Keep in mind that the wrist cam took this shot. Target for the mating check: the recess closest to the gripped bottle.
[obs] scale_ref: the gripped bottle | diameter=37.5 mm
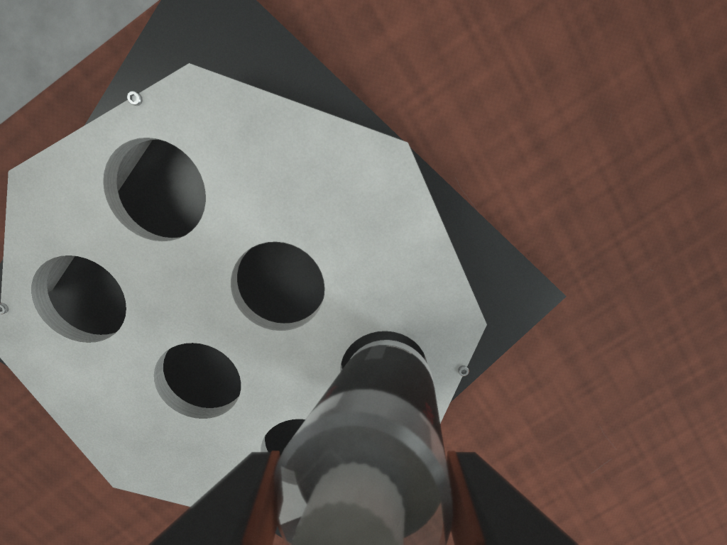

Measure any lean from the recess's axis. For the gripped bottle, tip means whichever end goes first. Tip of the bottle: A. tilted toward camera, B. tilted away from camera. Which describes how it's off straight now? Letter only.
B
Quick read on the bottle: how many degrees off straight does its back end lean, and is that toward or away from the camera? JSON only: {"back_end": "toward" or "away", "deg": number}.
{"back_end": "toward", "deg": 16}
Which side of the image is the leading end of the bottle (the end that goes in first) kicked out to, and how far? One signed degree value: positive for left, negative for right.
-7°
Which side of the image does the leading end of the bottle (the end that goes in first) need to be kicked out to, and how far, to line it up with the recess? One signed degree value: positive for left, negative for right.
7°
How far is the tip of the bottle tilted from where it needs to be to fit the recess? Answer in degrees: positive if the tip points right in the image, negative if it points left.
+7°
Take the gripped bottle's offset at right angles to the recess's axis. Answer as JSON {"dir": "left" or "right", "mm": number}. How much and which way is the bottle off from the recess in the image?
{"dir": "right", "mm": 1}
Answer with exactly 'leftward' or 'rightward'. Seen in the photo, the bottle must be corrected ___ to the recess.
leftward
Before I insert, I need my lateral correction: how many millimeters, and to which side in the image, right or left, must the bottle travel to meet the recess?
1 mm, left
